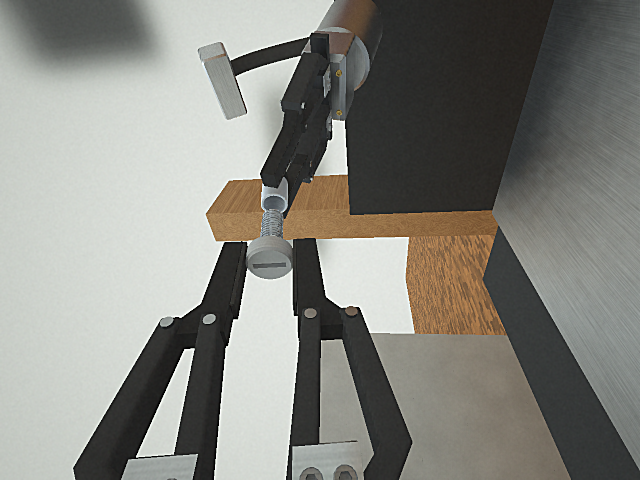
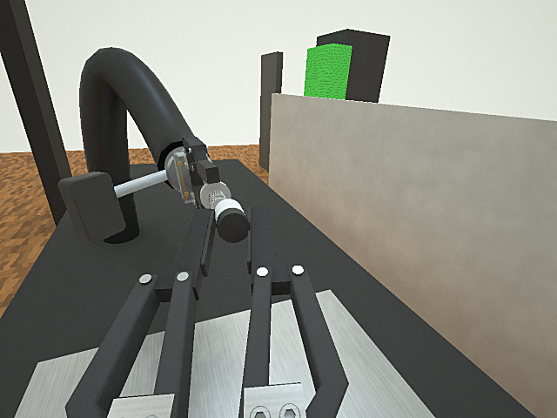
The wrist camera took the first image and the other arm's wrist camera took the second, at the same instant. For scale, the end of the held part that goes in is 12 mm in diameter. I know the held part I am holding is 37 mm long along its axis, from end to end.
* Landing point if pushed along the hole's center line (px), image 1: (273, 199)
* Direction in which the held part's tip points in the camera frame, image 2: [0.31, 0.26, -0.91]
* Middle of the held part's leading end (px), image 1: (273, 216)
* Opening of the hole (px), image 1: (274, 204)
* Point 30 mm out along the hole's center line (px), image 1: (272, 239)
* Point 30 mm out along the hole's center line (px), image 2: (224, 200)
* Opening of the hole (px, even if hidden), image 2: (228, 211)
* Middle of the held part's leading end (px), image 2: (220, 206)
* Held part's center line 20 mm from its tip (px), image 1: (271, 240)
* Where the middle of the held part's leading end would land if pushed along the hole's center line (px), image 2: (222, 212)

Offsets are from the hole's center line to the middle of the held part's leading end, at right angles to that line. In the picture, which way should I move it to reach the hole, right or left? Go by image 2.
right

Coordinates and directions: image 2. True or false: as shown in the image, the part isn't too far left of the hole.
False
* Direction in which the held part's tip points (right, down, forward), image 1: [-0.07, -0.68, 0.73]
